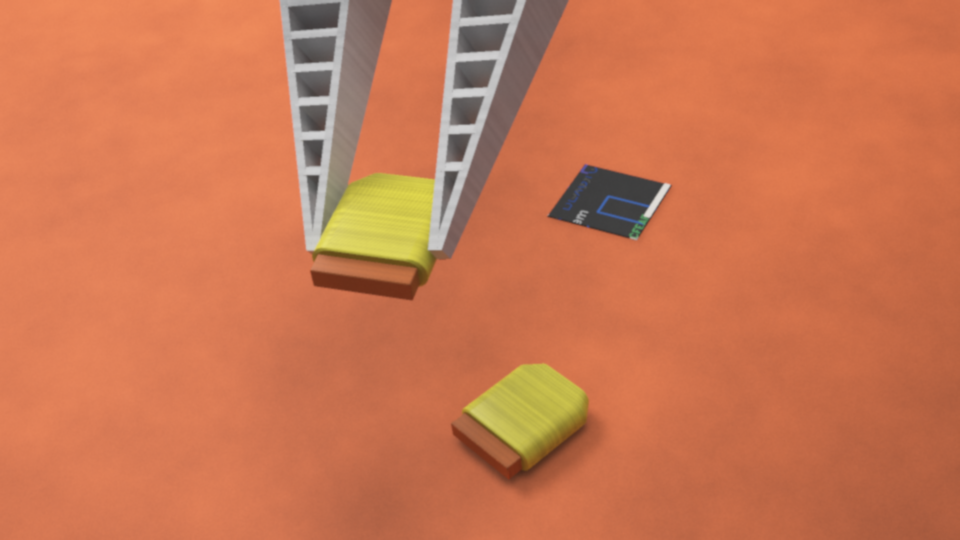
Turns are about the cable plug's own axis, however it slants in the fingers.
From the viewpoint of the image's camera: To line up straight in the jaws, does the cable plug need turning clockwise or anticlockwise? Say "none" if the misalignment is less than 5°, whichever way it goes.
Anticlockwise

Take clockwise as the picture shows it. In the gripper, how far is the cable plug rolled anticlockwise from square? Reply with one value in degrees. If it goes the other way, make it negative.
-10

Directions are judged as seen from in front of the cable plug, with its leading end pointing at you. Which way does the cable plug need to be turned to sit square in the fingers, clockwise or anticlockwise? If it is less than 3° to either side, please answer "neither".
Anticlockwise
